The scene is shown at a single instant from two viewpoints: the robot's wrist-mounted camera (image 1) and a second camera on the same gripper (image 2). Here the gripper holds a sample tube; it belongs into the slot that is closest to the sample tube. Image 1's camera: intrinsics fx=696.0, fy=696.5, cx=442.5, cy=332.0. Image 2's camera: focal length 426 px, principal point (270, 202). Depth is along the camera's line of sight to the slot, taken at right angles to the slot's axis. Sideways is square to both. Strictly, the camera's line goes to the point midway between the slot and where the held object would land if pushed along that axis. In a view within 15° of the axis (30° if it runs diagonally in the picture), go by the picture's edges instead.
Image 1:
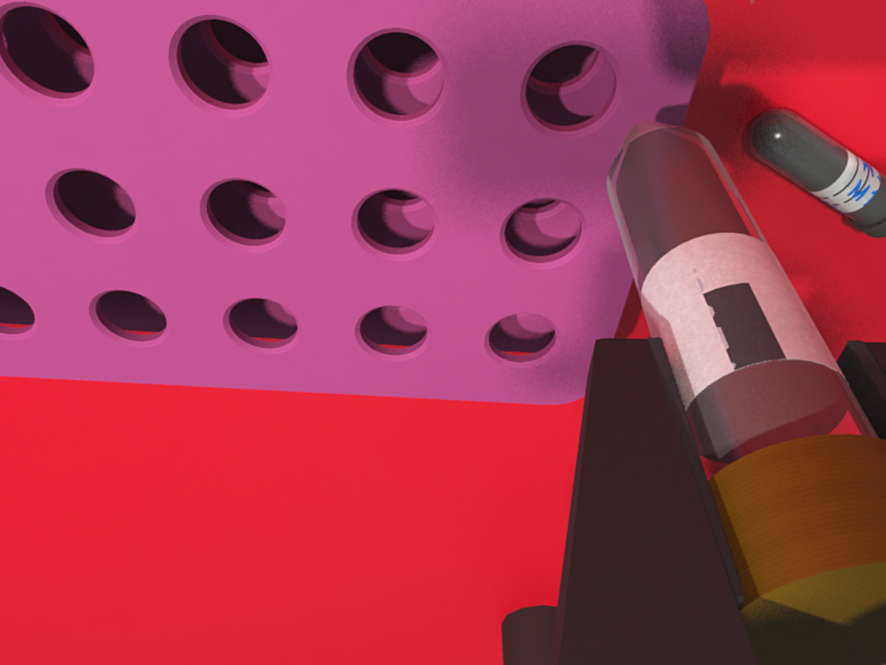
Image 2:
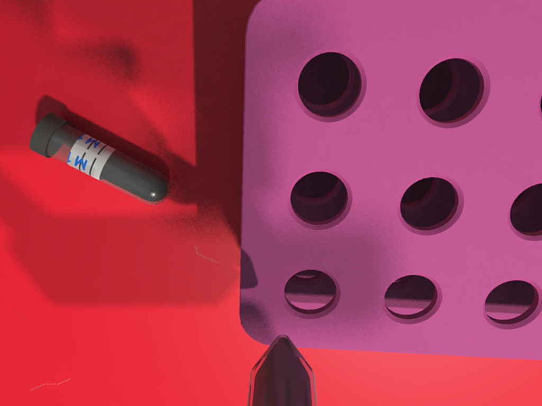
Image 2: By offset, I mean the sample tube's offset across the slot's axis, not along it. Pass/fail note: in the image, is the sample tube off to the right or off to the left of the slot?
Off to the left

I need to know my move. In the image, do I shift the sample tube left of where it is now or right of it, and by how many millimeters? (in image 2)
Right of it, 9.0 mm

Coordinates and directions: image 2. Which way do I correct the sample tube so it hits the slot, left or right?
right

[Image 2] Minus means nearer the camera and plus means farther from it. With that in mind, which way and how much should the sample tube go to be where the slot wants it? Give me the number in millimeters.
-1.7 mm

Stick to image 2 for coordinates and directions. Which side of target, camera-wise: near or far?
Far.
